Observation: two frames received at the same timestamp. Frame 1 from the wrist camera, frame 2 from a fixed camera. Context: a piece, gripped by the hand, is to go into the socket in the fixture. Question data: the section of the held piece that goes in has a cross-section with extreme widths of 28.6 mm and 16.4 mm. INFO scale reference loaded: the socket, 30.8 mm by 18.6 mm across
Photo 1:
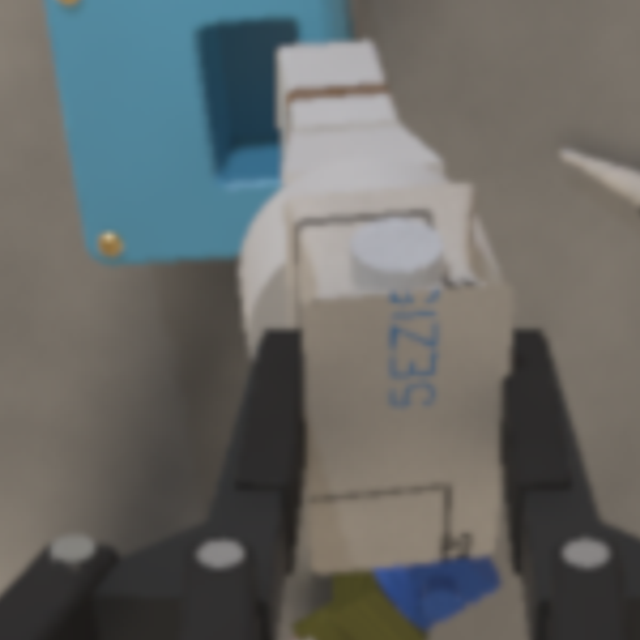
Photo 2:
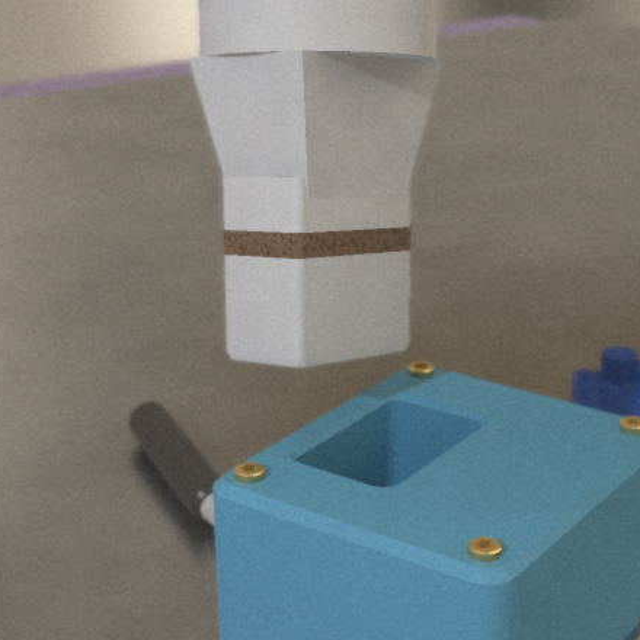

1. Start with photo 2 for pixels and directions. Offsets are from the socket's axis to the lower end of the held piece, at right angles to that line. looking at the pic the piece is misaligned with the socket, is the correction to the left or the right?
to the right
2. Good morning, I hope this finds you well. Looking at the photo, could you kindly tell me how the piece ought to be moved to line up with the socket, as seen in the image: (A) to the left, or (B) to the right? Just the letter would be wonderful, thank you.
B
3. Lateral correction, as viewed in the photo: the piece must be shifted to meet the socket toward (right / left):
Right
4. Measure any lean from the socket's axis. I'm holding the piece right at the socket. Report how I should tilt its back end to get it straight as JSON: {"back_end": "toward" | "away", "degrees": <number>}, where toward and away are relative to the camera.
{"back_end": "toward", "degrees": 14.4}
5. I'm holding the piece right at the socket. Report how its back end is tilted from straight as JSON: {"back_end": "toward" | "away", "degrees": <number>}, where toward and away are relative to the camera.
{"back_end": "away", "degrees": 14.4}
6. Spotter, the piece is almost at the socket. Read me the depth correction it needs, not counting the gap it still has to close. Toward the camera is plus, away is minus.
+7 mm
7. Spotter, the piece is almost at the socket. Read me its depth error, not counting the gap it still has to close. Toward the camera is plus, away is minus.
-7 mm
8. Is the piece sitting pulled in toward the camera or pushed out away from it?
Pushed out away from the camera, 7 mm.
